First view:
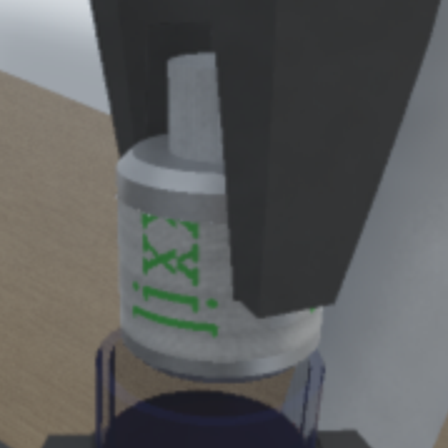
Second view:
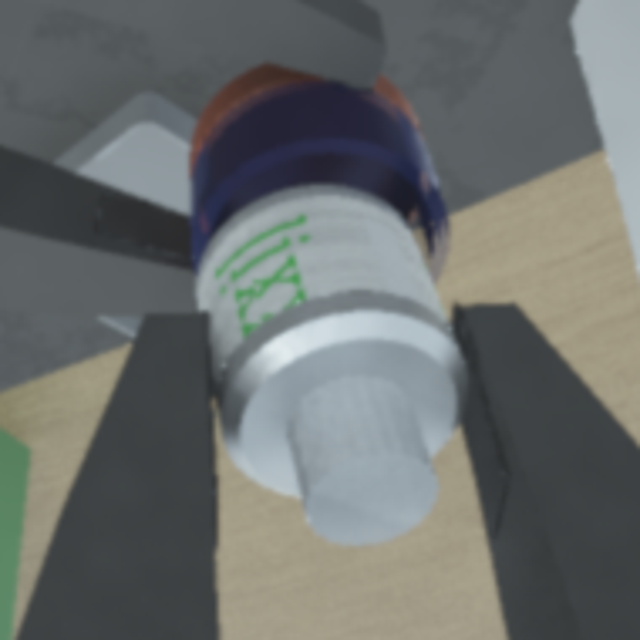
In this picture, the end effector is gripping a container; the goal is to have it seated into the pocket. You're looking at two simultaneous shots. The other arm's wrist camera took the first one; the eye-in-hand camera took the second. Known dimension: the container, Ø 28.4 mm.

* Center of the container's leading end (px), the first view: [220, 344]
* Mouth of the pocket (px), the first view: [210, 360]
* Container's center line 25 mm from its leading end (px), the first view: [222, 175]
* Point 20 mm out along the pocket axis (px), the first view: [217, 236]
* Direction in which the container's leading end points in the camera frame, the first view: [0.04, 0.94, 0.34]
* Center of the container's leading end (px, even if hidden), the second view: [305, 270]
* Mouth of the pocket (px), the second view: [322, 249]
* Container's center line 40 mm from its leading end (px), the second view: [371, 496]
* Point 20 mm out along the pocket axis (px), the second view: [340, 348]
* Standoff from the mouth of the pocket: 4 mm
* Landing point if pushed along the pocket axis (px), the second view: [302, 250]
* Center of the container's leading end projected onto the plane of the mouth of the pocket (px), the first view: [218, 369]
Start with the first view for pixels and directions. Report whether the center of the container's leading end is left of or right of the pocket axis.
Right
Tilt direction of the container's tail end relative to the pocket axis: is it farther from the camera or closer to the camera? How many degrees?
Farther, 4°
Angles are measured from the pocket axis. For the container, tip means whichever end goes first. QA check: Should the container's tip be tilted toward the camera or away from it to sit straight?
The tip should be tilted 4° away from the camera.
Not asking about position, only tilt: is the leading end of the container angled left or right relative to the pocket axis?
Right
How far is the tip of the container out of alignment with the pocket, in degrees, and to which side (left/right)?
2 degrees, right
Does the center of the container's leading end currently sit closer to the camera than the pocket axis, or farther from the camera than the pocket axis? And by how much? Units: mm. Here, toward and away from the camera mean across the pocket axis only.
Closer, 2 mm
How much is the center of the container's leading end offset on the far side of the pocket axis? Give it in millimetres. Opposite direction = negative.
-2
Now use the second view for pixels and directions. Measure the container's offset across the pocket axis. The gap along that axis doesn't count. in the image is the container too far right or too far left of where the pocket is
too far left
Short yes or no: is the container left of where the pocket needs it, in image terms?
Yes
